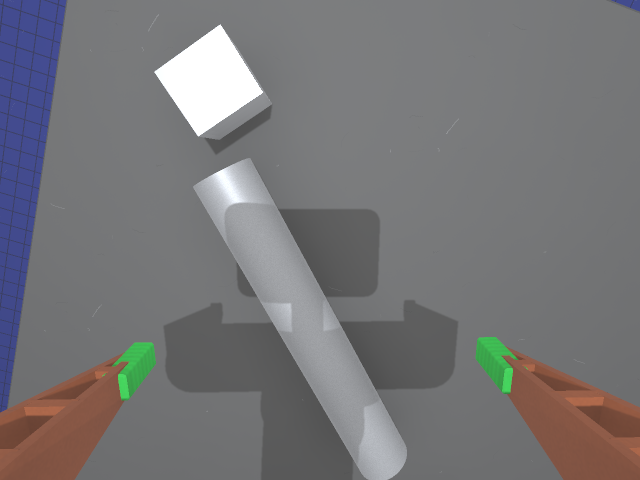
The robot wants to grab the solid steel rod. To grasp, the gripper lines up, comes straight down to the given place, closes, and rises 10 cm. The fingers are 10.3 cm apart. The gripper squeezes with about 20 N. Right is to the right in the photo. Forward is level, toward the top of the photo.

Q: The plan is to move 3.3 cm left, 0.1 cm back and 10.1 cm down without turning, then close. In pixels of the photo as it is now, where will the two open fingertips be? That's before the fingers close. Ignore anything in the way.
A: (172, 263) and (346, 261)

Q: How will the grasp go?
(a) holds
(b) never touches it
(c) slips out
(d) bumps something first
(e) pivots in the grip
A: e

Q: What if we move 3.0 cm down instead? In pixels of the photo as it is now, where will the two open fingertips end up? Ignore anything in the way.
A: (187, 313) and (443, 309)

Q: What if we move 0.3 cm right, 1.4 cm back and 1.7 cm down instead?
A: (188, 361) and (461, 356)

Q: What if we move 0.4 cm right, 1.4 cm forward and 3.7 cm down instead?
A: (199, 273) and (449, 270)

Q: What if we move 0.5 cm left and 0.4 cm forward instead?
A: (137, 340) and (460, 335)

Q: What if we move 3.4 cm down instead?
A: (190, 309) and (440, 305)

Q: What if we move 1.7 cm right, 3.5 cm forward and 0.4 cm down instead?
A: (204, 243) and (533, 240)

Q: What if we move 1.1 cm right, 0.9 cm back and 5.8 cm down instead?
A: (231, 306) and (443, 303)
